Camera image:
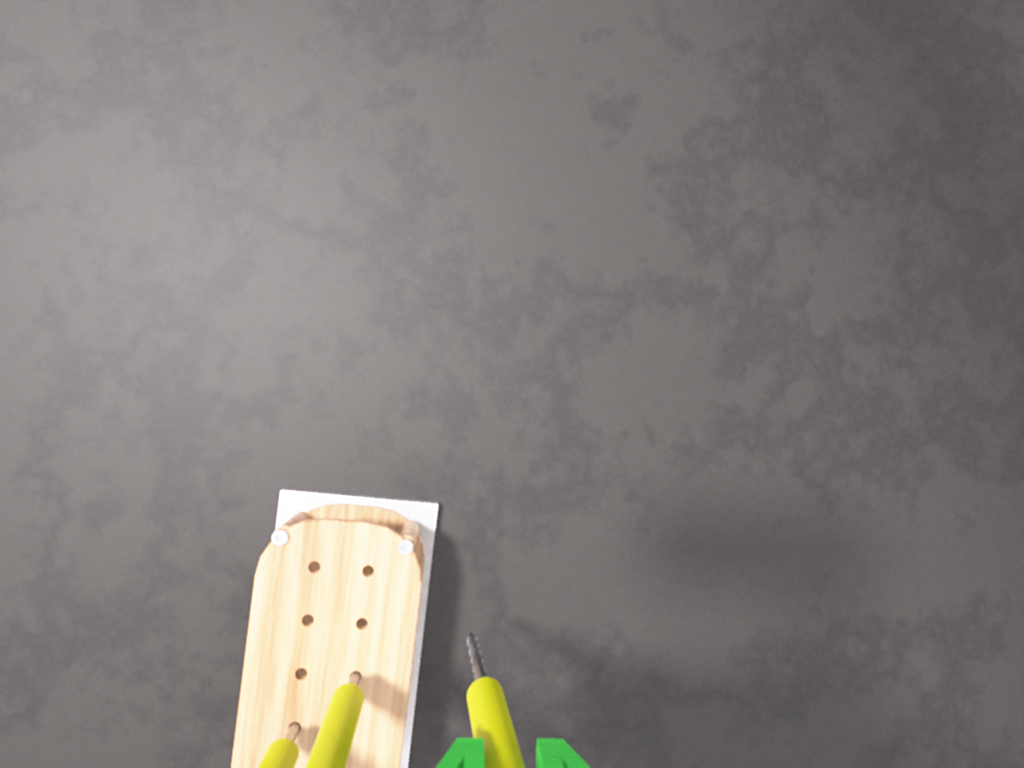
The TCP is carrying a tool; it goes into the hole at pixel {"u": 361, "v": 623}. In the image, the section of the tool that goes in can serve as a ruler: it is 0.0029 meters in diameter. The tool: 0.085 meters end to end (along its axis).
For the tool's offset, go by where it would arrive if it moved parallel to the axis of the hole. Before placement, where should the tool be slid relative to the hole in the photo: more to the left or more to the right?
It should be slid more to the left.

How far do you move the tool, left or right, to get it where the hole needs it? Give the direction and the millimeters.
30.0 mm left

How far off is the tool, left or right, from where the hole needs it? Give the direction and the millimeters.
30.0 mm right

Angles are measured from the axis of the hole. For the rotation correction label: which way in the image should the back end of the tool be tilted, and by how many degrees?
Left, 4°

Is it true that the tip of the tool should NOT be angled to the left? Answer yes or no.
yes

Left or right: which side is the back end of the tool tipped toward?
Right
